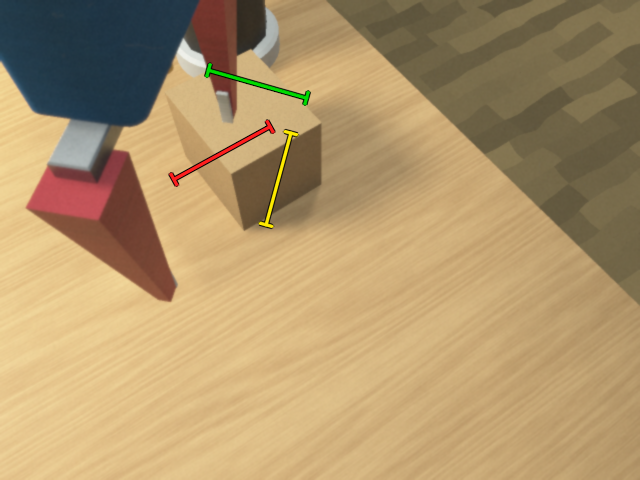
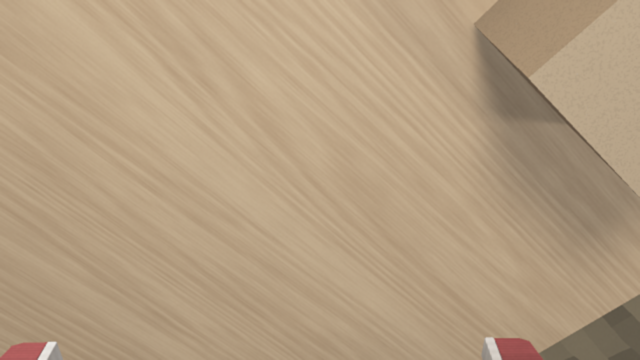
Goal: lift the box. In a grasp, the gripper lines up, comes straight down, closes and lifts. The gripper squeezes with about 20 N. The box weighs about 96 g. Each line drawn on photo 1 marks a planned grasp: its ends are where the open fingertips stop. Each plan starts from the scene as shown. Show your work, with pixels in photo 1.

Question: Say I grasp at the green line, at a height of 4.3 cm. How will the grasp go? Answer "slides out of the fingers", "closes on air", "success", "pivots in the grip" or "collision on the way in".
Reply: Open fingertips: (208, 70) and (306, 98)
Way in: clear.
The fingers overlap it by 2.5 cm from their tips.
They meet a corner or a slope.
That's too steep for friction to hold.
Answer: slides out of the fingers

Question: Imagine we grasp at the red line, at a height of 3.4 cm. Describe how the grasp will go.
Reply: Open fingertips: (173, 179) and (270, 126)
Way in: a finger hits the box at (265, 89).
Answer: A finger hits the box on the way in.
